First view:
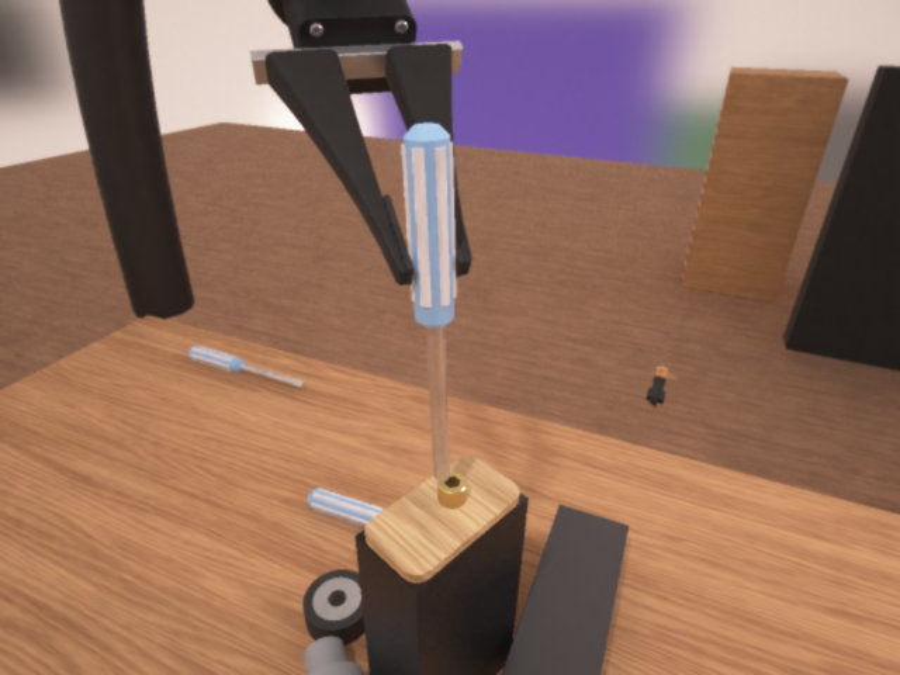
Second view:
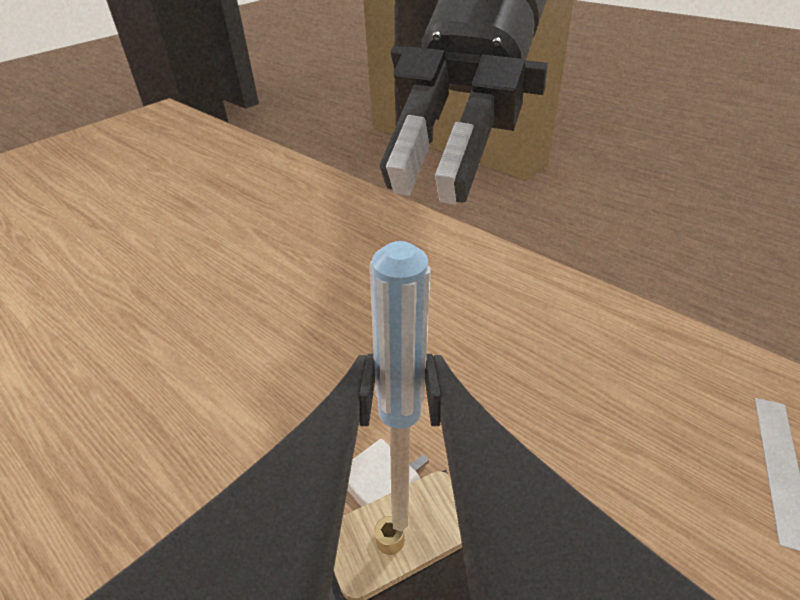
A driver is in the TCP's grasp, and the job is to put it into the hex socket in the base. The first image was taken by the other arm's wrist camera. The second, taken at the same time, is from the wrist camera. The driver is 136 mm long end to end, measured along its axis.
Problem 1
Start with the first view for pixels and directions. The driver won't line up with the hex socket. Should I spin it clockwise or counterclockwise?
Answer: Spin it 15° counterclockwise.
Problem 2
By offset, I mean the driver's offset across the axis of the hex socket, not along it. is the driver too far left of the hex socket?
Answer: yes
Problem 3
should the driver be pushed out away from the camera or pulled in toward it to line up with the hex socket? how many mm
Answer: pushed out away from the camera, 2 mm
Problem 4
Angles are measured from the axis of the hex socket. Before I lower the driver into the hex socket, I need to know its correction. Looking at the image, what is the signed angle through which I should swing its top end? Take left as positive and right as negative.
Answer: -2°
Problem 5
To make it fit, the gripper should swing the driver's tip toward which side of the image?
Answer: Left
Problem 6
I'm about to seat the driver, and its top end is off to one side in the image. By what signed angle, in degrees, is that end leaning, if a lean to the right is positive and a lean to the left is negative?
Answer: -2°
